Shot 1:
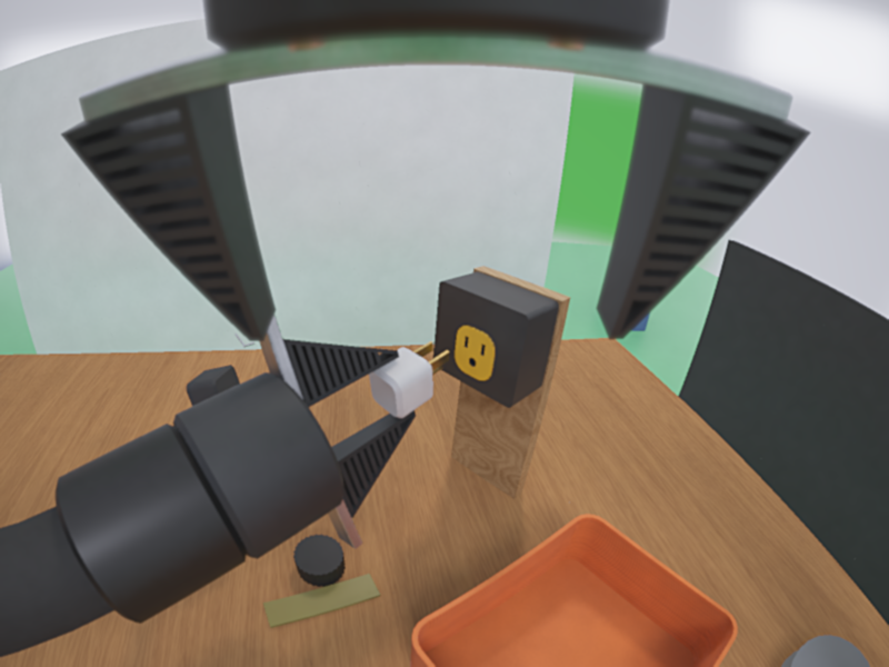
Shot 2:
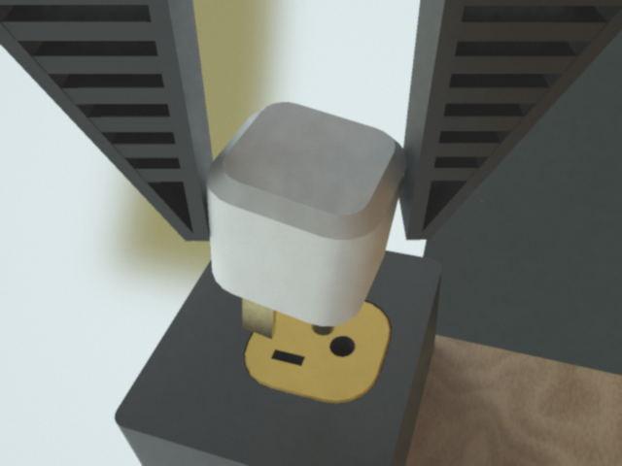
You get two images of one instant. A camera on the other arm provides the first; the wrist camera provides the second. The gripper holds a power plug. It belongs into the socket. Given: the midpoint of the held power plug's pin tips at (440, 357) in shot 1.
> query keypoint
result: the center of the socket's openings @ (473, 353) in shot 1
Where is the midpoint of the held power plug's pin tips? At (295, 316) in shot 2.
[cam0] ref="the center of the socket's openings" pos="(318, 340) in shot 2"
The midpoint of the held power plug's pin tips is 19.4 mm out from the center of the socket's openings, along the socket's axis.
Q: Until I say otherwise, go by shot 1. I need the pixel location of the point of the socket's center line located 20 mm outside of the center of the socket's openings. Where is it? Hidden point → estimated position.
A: (450, 364)
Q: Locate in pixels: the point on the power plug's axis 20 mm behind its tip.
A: (414, 373)
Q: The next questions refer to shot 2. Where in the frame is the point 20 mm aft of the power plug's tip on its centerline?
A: (302, 251)
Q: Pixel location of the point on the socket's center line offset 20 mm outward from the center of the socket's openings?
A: (311, 283)
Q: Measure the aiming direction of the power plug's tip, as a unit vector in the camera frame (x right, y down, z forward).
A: [-0.09, 0.68, 0.73]
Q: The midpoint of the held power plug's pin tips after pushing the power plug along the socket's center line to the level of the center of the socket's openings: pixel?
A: (304, 370)
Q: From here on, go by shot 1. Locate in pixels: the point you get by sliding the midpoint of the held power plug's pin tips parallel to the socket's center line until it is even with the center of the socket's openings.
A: (462, 347)
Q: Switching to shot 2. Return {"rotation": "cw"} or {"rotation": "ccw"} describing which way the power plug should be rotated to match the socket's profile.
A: {"rotation": "ccw"}
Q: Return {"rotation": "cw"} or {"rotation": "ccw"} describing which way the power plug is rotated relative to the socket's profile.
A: {"rotation": "cw"}
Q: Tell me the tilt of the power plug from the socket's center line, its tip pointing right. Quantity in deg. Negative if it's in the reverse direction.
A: -9
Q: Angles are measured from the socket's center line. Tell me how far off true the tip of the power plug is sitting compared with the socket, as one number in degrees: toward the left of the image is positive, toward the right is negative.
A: 9°
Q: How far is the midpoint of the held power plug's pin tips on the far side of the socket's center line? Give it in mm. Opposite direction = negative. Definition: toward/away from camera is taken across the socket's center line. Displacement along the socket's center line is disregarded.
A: -8
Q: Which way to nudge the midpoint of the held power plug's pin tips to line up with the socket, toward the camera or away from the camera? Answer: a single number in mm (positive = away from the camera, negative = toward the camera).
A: 8
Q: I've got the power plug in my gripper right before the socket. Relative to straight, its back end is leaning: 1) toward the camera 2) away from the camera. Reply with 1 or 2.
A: 1
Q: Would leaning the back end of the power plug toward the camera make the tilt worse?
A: Yes
